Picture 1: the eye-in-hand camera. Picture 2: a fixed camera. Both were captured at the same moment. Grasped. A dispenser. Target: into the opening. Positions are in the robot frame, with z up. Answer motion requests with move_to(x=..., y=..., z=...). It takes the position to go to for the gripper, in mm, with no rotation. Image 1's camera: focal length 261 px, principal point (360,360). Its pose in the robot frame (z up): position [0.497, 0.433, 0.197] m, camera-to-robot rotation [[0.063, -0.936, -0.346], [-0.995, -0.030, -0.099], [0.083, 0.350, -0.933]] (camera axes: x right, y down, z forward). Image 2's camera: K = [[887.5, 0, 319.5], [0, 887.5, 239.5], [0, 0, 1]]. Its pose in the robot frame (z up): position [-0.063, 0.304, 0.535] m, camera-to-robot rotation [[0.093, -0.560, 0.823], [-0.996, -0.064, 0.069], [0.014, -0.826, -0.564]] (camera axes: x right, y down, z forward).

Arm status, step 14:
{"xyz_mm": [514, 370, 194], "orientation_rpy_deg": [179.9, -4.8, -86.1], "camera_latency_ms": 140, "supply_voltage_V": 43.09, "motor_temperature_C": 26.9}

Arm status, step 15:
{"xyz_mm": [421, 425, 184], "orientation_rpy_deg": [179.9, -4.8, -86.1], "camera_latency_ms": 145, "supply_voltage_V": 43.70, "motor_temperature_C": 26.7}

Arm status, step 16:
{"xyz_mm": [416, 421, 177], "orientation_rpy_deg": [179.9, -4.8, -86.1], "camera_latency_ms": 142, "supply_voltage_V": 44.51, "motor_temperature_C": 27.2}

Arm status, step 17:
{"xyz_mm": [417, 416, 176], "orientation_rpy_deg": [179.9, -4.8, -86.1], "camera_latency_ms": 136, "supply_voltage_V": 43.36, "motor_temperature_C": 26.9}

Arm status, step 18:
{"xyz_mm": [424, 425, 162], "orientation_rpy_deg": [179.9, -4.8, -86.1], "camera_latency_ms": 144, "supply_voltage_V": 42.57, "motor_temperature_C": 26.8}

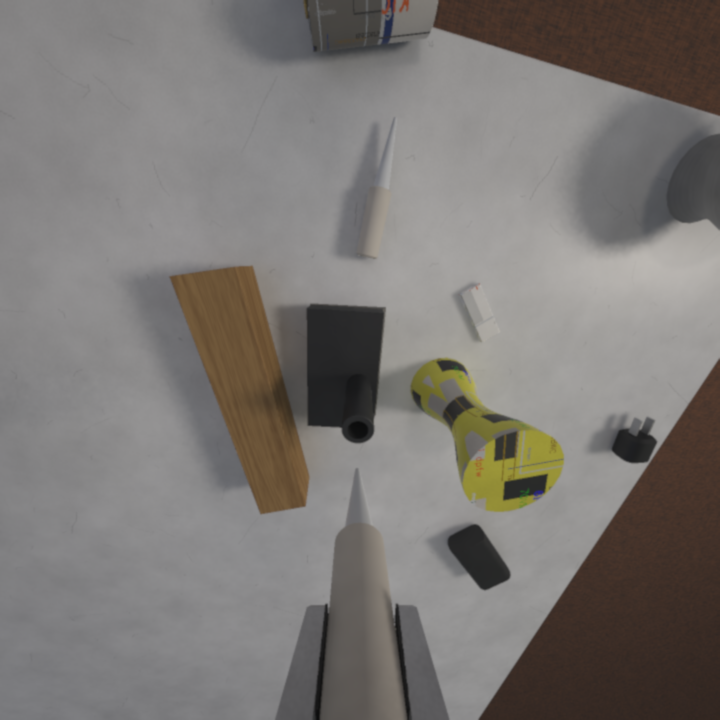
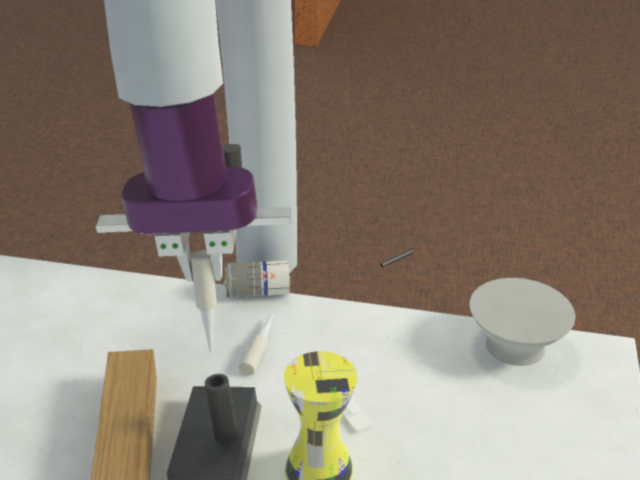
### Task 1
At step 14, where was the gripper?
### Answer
[514, 370, 194]

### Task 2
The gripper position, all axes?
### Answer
[424, 425, 162]

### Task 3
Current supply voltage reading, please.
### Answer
42.57 V
